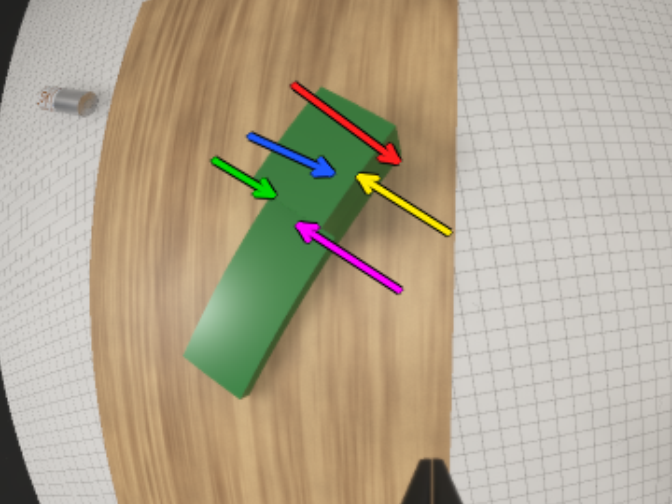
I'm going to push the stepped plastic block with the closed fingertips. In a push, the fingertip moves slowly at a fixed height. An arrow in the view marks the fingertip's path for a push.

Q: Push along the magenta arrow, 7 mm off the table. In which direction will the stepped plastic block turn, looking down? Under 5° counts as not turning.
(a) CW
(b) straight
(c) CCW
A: a
